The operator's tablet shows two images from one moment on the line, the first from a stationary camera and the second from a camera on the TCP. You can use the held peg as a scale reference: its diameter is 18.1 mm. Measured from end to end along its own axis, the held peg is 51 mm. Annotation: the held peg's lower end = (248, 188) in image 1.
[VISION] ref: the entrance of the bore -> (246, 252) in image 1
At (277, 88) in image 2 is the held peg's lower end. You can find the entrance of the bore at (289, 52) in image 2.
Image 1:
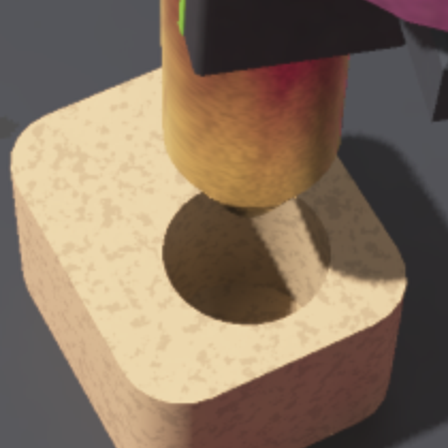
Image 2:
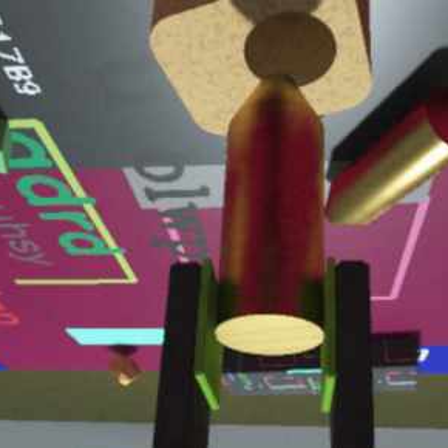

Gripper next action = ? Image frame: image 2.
Shift the held peg 2.3 mm to the right. Then guide it straight in.

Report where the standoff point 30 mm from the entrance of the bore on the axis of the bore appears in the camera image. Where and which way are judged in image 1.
(254, 88)

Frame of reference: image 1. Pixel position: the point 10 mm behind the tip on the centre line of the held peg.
(251, 133)

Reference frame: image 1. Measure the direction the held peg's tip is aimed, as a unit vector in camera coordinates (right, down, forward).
[-0.03, 0.46, 0.89]

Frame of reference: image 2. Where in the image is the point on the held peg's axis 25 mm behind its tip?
(273, 200)

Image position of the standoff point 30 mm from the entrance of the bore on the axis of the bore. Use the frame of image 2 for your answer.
(286, 182)

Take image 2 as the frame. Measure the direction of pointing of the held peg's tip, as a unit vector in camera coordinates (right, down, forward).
[0.04, -0.95, 0.30]

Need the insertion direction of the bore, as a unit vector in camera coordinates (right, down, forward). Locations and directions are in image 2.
[0.04, -0.95, 0.30]

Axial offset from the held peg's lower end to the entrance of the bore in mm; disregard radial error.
9.0 mm

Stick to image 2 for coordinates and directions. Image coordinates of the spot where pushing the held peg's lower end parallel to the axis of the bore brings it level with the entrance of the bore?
(278, 50)

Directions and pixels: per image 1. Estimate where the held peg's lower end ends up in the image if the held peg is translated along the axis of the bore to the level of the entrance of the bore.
(246, 234)
